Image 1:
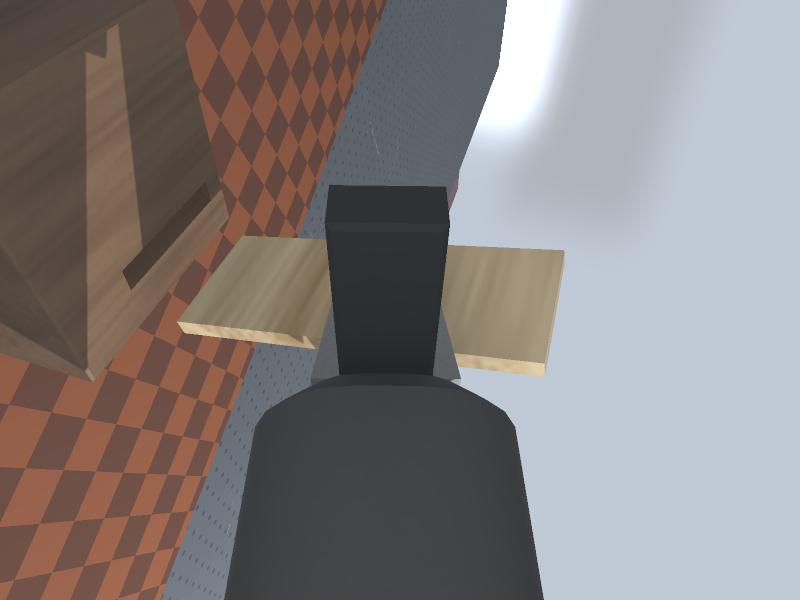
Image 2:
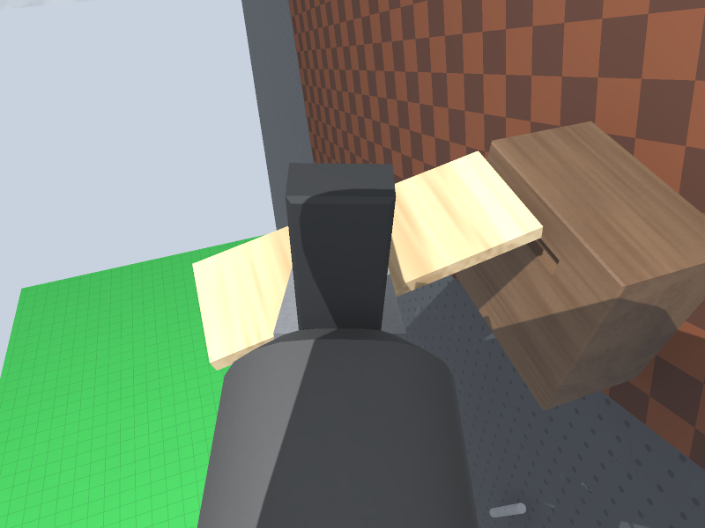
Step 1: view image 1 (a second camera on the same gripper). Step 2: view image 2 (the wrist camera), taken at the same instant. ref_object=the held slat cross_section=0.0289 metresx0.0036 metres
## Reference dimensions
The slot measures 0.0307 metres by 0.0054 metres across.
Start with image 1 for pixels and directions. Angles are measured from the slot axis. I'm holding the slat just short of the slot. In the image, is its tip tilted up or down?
Down
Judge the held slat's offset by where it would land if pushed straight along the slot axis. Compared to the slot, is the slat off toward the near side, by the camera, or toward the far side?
Toward the far side, 10 mm.
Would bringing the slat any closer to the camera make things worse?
No
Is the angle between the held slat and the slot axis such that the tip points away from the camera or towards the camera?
Away
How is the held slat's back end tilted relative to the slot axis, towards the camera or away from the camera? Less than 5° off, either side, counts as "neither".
Towards
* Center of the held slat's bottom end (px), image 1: (214, 281)
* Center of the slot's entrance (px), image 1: (170, 232)
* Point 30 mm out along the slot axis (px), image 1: (298, 264)
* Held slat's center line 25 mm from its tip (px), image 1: (310, 288)
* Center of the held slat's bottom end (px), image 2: (508, 191)
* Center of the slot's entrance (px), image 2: (520, 226)
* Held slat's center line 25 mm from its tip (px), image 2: (410, 230)
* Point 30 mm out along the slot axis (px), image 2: (414, 252)
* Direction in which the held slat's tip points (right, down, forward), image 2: [0.93, -0.37, 0.06]
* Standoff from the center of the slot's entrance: 7 mm
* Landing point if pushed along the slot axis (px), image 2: (534, 185)
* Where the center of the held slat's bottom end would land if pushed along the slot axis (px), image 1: (187, 273)
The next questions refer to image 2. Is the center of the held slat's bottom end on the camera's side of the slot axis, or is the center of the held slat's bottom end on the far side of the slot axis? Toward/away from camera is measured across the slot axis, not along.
Camera's side
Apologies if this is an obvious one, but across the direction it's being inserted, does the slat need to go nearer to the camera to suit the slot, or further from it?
further
